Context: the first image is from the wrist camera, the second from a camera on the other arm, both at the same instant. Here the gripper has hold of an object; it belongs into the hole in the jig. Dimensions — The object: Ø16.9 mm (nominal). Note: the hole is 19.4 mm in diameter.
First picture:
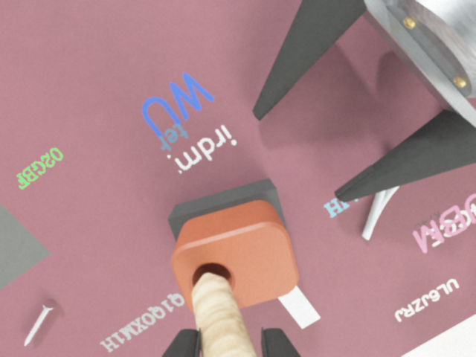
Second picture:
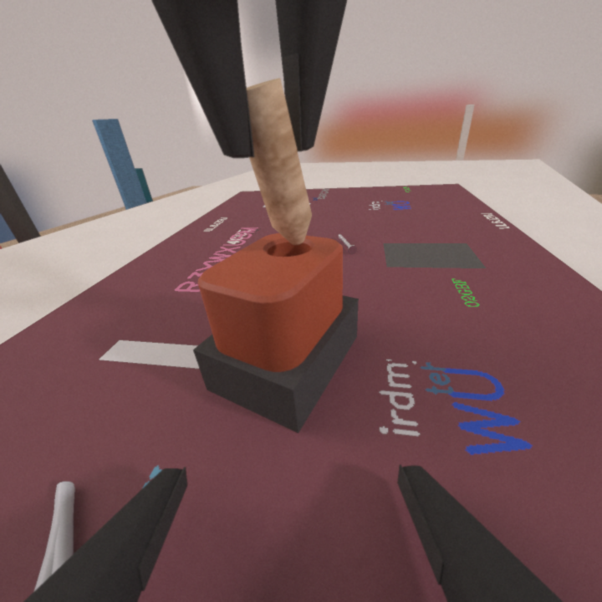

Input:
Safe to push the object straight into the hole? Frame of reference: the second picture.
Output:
No. Tilt the object's tail end 10.3° right and 8.1° away from the camera, pivoting on its leading end. Move the object 4.1 mm left and 1.7 mm away from the camera. Then guide it straight in.
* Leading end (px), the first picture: x=207, y=278
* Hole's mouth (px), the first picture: x=211, y=282
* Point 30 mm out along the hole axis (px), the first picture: x=208, y=333
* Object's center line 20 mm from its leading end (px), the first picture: x=216, y=309
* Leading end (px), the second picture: x=297, y=240
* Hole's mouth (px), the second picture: x=288, y=246
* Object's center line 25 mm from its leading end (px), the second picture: x=281, y=183
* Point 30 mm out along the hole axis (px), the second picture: x=281, y=172
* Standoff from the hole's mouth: 2.8 mm
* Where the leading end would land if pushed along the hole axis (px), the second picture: x=298, y=247
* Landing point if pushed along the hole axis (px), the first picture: x=207, y=275
